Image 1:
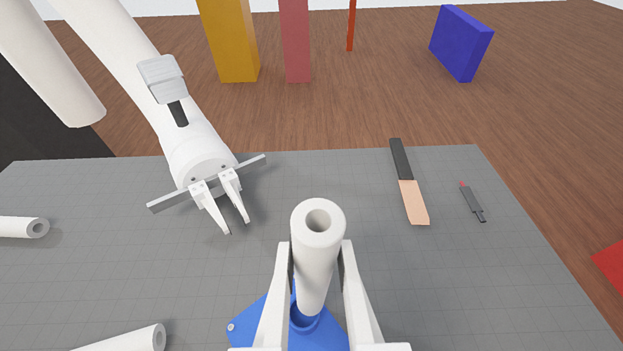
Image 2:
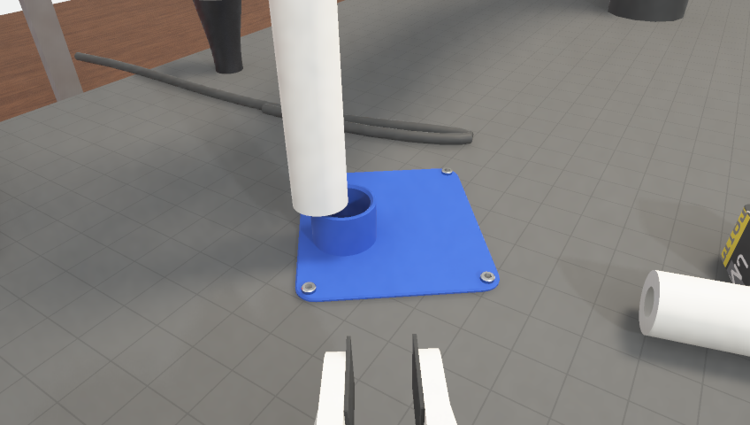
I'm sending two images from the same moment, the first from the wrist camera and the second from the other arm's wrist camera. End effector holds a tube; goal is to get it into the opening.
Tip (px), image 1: [310, 300]
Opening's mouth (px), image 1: [303, 311]
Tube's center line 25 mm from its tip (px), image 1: [311, 293]
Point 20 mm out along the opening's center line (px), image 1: [301, 304]
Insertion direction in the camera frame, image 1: [0.03, 0.67, 0.74]
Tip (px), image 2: [320, 202]
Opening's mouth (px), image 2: [343, 200]
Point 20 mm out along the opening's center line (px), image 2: [340, 157]
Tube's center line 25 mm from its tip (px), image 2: [315, 145]
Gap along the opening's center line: 1.0 mm
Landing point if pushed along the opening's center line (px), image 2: [320, 204]
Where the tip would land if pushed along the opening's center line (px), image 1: [310, 301]

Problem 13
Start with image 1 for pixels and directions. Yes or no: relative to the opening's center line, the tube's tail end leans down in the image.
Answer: Yes

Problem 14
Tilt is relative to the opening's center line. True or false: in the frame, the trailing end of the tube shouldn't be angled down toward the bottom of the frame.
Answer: True

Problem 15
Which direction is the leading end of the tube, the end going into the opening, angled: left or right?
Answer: left

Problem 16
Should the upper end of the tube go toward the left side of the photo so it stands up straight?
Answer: Yes

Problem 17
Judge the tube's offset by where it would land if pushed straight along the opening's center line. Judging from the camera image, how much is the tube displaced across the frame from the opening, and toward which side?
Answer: 5.8 mm toward the right

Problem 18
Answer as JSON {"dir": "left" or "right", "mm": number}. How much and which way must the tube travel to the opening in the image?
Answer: {"dir": "left", "mm": 5.8}

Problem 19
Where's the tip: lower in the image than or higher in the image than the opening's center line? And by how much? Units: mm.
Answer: 7.7 mm higher

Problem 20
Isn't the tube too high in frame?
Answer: Yes
